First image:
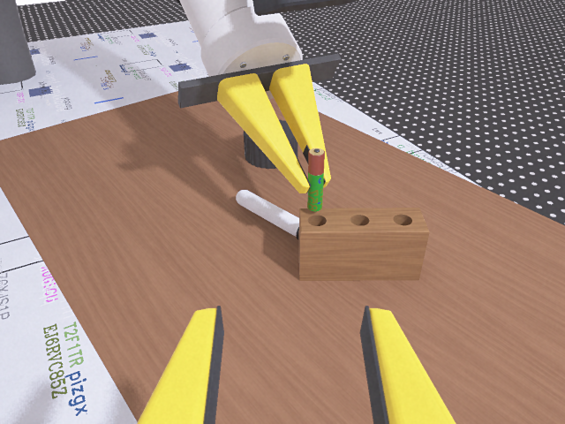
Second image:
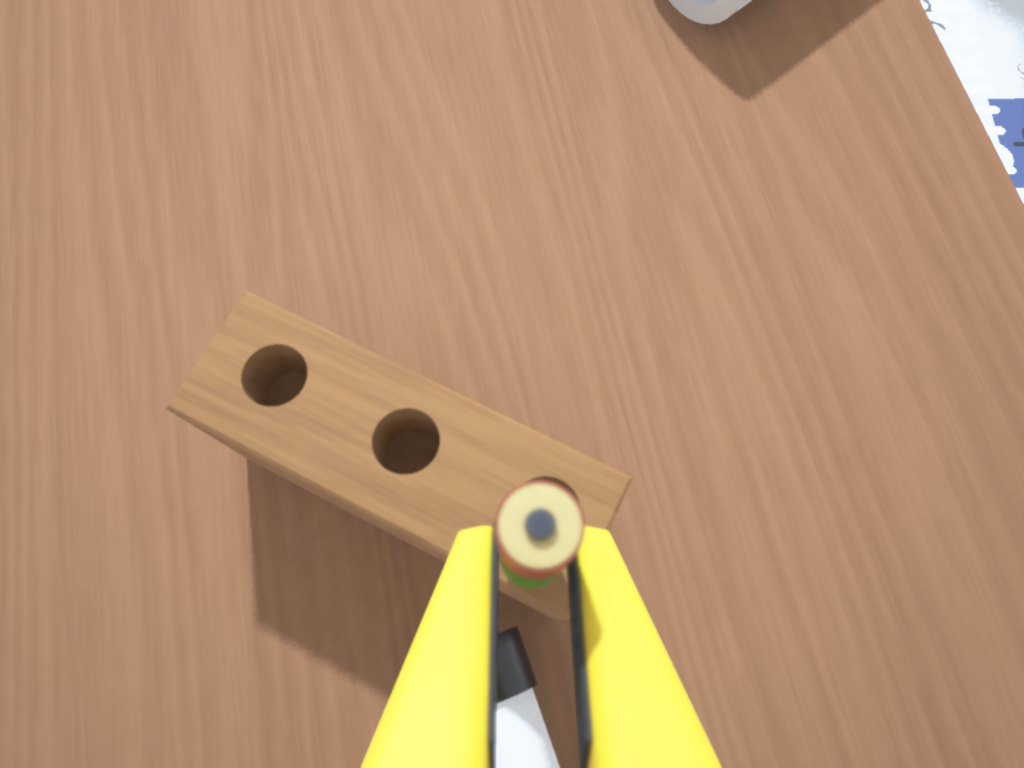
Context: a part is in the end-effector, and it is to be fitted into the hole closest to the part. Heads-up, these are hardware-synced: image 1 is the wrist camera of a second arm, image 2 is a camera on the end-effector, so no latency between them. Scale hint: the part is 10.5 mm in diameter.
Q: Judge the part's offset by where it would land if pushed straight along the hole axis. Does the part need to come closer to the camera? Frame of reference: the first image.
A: Yes.
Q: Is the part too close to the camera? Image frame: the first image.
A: No.
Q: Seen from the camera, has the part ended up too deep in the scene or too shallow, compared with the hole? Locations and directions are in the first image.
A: Too deep
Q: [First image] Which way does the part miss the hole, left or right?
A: left
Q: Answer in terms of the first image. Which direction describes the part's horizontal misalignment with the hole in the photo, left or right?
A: Left
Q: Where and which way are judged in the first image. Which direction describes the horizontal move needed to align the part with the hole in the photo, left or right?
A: Right
